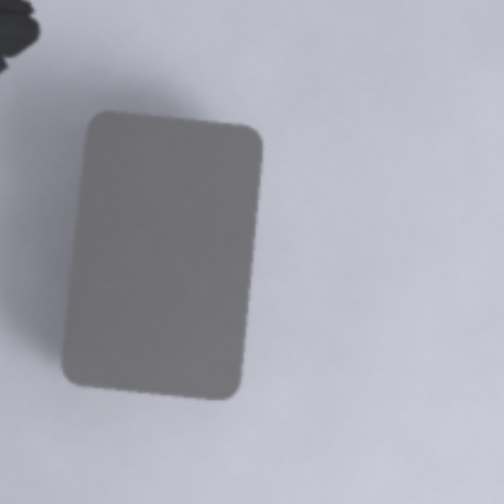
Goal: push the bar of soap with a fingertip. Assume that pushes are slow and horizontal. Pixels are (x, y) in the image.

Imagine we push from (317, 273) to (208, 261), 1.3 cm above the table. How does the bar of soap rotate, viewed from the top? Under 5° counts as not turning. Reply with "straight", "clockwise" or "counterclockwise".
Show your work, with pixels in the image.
In the image, it goes mostly left.
The center of mass is at (161, 257).
The push's line passes through the center of mass.
Pushing left, through the center of mass, slides it with almost no turn.
Answer: straight
